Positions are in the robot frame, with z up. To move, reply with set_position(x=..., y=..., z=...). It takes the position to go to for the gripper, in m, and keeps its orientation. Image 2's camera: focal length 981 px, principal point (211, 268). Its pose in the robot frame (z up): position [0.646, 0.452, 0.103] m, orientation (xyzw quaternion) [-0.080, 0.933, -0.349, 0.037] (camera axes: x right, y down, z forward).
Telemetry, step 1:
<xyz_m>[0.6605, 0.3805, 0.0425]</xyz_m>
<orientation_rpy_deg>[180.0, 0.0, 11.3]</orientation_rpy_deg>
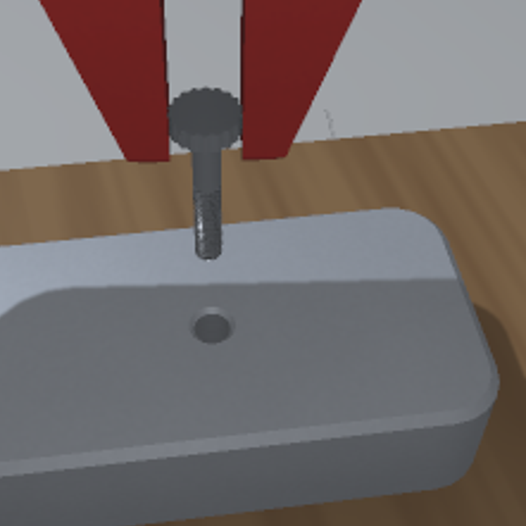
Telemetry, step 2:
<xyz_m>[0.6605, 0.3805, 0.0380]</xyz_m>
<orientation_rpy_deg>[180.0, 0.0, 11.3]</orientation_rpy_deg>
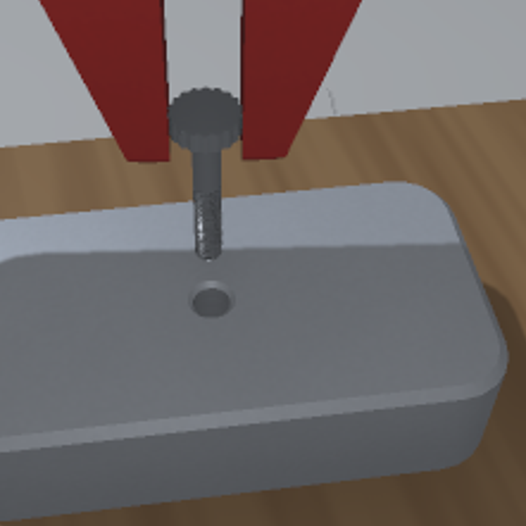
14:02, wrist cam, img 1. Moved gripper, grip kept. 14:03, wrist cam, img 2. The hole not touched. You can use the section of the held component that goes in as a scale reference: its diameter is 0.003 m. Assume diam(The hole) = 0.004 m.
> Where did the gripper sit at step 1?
[0.6605, 0.3805, 0.0425]

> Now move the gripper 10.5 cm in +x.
set_position(x=0.7655, y=0.3805, z=0.0380)

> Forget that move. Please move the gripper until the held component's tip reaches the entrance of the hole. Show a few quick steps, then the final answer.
Now at [0.6605, 0.3805, 0.0380]
Move by [-0.0012, 0.0050, -0.0020]
x: 0.6605 - 0.0012 = 0.6593
y: 0.3805 + 0.0050 = 0.3855
z: 0.0380 - 0.0020 = 0.0360
Final answer: set_position(x=0.6593, y=0.3855, z=0.0360)
